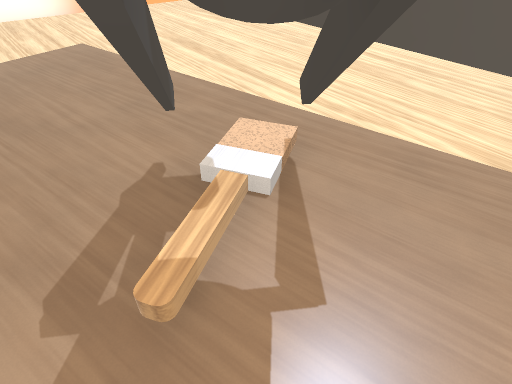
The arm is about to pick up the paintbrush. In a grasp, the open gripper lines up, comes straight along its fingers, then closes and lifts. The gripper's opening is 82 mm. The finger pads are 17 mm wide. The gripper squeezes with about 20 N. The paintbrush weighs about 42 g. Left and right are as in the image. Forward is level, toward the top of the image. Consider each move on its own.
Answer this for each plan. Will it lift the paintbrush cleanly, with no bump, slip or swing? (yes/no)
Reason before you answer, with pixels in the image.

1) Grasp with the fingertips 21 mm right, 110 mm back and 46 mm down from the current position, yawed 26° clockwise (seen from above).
Open fingertips: (197, 257) and (363, 303)
Their height above the table: -1 mm
Way in: a finger hits the paintbrush at (169, 280).
Answer: no

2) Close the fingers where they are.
Open fingertips: (174, 98) and (300, 92)
Their height above the table: 45 mm
Way in: clear.
Between the pads: nothing. They close 36 mm to the side of it.
Answer: no

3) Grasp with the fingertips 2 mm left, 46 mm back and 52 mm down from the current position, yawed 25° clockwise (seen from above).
Open fingertips: (176, 190) and (297, 216)
Their height above the table: -7 mm
Way in: a finger hits the table at (291, 230).
Answer: no
